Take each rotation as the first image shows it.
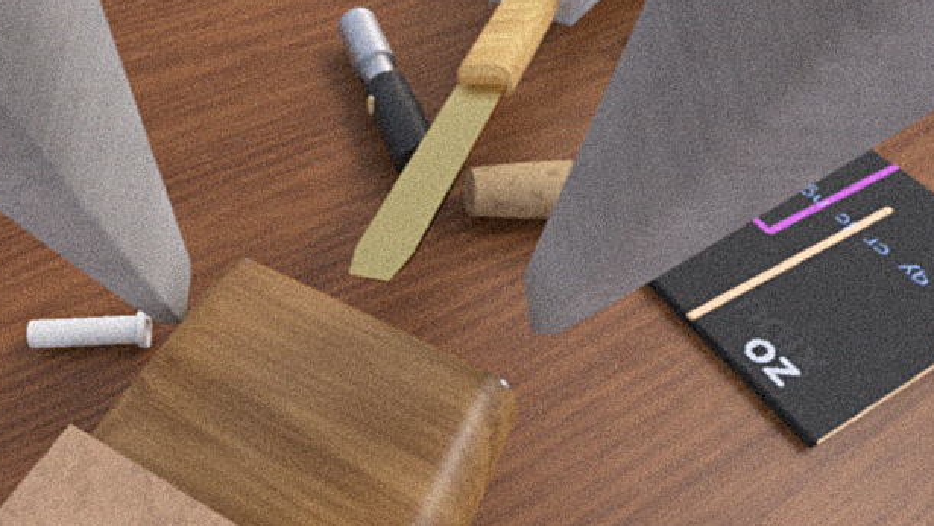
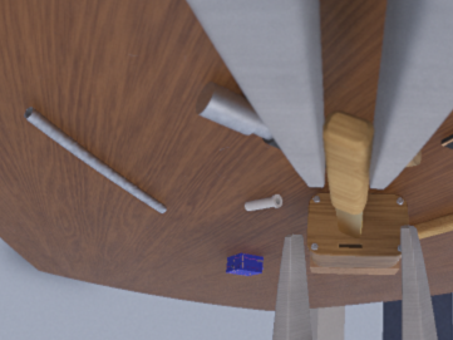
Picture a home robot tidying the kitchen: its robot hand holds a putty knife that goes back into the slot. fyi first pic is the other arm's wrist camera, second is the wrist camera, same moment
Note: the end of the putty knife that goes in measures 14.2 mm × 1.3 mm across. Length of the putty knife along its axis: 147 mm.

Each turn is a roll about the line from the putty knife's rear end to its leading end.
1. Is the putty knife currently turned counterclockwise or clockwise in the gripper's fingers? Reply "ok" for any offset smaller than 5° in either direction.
Counterclockwise

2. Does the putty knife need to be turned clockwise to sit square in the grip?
Yes
